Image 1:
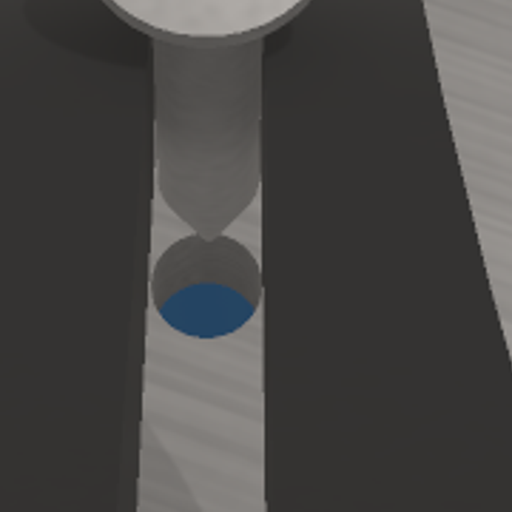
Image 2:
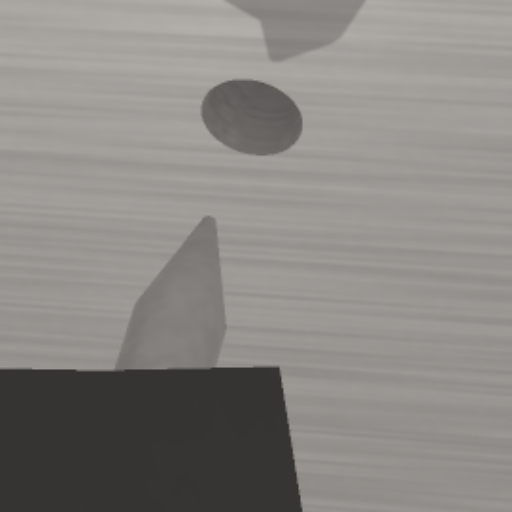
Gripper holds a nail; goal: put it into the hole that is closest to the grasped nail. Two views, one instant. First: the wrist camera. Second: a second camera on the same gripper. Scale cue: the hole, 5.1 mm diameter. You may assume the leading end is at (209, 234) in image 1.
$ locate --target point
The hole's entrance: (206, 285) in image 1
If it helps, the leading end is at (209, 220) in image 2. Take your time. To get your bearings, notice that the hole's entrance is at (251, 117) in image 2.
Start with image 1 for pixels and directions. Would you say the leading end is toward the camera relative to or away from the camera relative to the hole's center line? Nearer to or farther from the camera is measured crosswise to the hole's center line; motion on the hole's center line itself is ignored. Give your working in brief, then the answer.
Image 1: leading end at (209, 234), hole at (206, 285)
Image 2: leading end at (209, 220), hole at (251, 117)
Let g be the gap along the axis, d the offset away from image 1's camera, and s the offset to the right in image 1
s ≈ 0.1 mm
In image 1 it looks 2.2 mm out along the axis: 0.36 g + 0.93 d = 2.2
In image 2 it looks 5.2 mm out along the axis: 0.7 g + 0.55 d + 0.45 s = 5.2
Solving: g = 7.9 mm, d = -0.7 mm
Answer: toward
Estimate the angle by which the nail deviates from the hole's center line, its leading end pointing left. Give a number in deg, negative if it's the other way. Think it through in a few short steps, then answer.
Leading end at (209, 234)
20 mm back along its center line: (207, 39)
If it were straight, that would be at (207, 39)
The difference has a component of 0.0 px left
At about 25.75 px/mm, that's 0.0 / 25.75 = 0.0 mm
Its rear end leans asin(0.0 / 20) = 0° that way
Answer: 0
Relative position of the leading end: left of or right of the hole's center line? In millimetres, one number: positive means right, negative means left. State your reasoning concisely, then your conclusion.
Leading end at (209, 234), hole at (206, 285)
Gap along the axis ≈ 7.9 mm
Pushed straight in, it lands at (209, 300)
Its miss has a component of 2.6 px right
Scale that way ≈ 21.94 px/mm
Offset = 2.6 / 21.94 = 0.1 mm
Answer: 0.1
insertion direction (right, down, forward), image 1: [-0.01, 0.51, 0.86]
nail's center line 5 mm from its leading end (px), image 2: (186, 297)
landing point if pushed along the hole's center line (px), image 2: (243, 108)
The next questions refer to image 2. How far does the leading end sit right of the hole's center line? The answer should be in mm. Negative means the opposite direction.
-0.6
